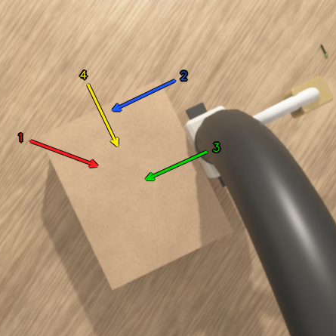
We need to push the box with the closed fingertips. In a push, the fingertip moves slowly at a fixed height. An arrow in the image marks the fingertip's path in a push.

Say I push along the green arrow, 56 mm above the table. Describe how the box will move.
It slides along with almost no turn.
